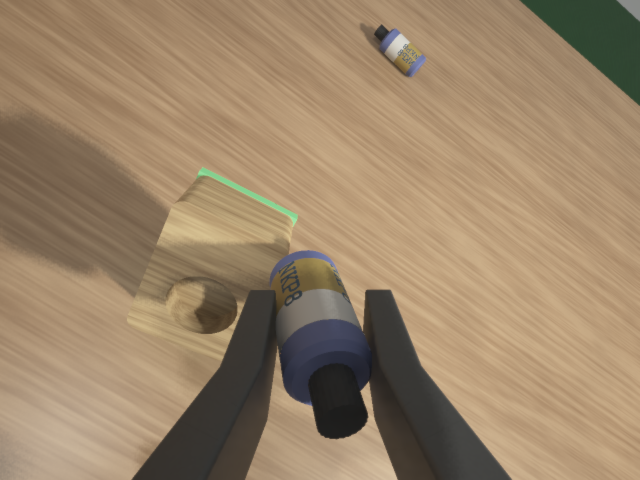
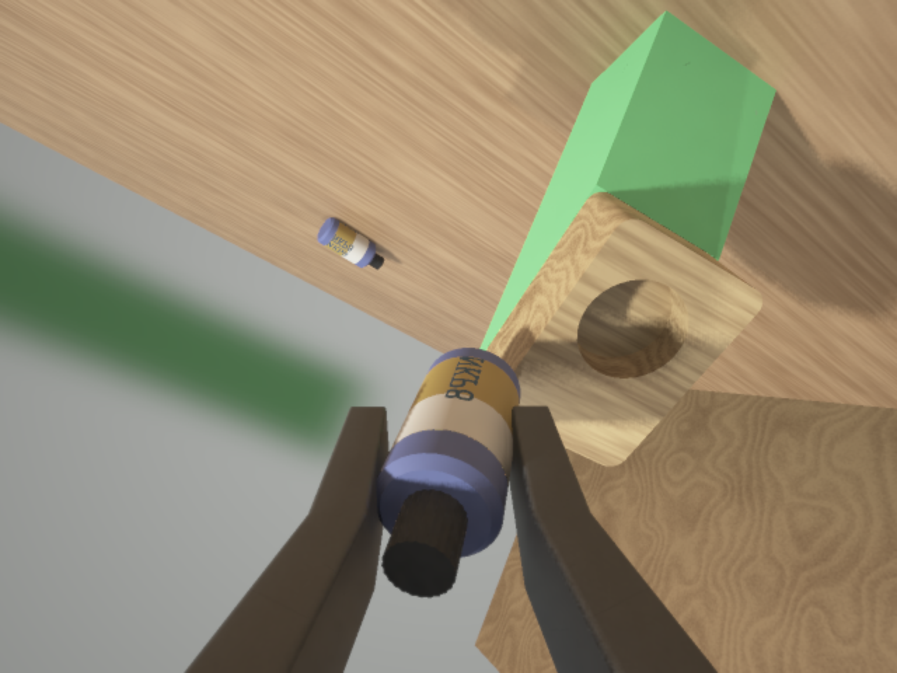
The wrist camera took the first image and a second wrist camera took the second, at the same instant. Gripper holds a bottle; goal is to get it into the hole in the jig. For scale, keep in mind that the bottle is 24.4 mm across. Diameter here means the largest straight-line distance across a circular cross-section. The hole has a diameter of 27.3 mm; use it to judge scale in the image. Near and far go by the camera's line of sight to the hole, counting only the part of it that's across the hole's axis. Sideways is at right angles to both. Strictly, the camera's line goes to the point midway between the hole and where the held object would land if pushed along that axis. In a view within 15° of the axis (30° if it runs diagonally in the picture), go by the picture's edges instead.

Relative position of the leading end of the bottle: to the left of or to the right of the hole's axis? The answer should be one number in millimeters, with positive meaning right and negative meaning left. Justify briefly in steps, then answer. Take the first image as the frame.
Leading end at [303, 276], hole at [201, 306]
Gap along the axis ≈ 2.1 mm
Pushed straight in, it lands at [303, 273]
Its miss has a component of 89.1 px right
Scale that way ≈ 2.71 px/mm
Offset = 89.1 / 2.71 = 32.9 mm
So: 32.9
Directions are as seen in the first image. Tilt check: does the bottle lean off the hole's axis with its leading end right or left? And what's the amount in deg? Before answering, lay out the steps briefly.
Leading end at [303, 276]
50 mm back along its center line: [334, 392]
If it were straight, that would be at [295, 389]
The difference has a component of 39.4 px right
At about 4.01 px/mm, that's 39.4 / 4.01 = 9.8 mm
Its rear end leans asin(9.8 / 50) = 11° that way, so its leading end points left
So: Left, 11°
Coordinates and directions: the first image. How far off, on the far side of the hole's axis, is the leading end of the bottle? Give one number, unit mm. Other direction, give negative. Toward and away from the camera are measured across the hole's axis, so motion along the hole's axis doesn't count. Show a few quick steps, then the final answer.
The first image: leading end at [303, 276], hole at [201, 306]
The second image: leading end at [473, 387], hole at [632, 331]
Let g be the gap along the axis, d the offset away from the first image's camera, and s the offset to the right in the first image
s ≈ 32.8 mm
In the first image it looks -22.1 mm out along the axis: 0.65 g + 0.75 d - 0.13 s = -22.1
In the second image it looks -8.9 mm out along the axis: 0.54 g - 0.49 d - 0.69 s = -8.9
Solving: g = 2.2 mm, d = -25.6 mm
So: -25.6
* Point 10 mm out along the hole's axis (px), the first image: [194, 323]
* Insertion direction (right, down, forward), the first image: [0.00, -0.46, 0.89]
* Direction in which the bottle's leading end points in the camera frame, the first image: [-0.19, -0.49, 0.85]
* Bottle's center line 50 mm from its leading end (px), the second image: [429, 531]
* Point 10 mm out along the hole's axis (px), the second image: [645, 351]
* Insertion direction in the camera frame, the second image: [0.00, -0.46, 0.89]
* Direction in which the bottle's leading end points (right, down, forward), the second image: [0.19, -0.41, 0.89]
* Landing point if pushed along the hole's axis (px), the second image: [472, 382]
